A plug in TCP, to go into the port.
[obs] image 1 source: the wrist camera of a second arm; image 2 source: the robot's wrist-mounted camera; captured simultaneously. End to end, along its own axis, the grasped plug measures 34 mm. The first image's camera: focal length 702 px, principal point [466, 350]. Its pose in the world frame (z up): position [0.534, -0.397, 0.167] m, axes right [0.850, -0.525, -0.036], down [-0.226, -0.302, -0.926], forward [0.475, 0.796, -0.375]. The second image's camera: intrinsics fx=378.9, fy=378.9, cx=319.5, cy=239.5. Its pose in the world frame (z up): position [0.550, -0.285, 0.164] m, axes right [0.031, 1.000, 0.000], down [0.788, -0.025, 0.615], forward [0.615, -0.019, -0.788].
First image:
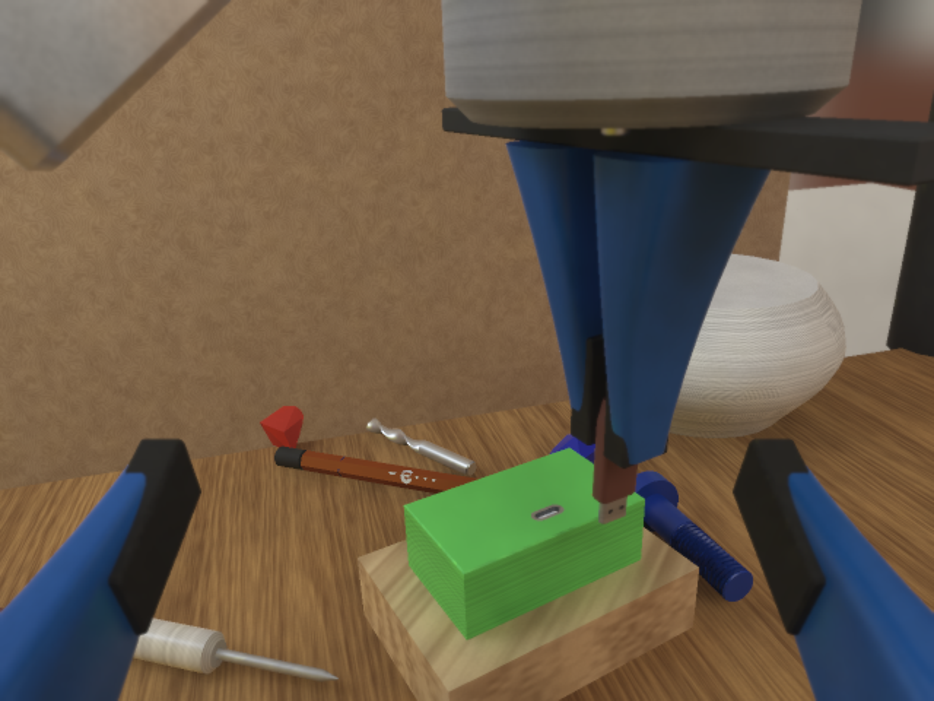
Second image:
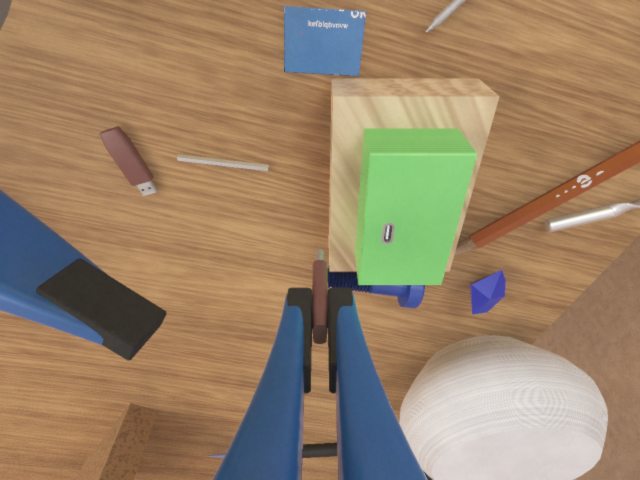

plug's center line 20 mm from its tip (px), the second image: [320, 299]
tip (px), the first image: [611, 518]
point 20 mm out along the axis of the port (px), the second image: [396, 267]
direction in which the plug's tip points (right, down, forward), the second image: [0.00, -0.64, 0.77]

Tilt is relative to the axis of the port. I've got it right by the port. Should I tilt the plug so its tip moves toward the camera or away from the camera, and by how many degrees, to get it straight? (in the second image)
Tip away from the camera, 2°
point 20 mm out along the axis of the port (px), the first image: [547, 452]
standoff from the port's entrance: 13.9 mm
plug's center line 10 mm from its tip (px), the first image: [614, 484]
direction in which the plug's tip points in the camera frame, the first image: [0.01, 0.93, 0.36]
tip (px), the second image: [320, 257]
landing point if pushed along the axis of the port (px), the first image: [609, 562]
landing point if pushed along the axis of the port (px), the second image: [320, 234]
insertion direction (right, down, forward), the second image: [0.00, -0.62, 0.79]
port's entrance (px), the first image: [547, 512]
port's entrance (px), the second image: [388, 233]

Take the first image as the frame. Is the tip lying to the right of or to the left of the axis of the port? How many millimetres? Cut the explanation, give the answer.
17.2 mm right

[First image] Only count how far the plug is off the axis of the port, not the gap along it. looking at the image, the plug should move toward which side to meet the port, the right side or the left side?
the left side
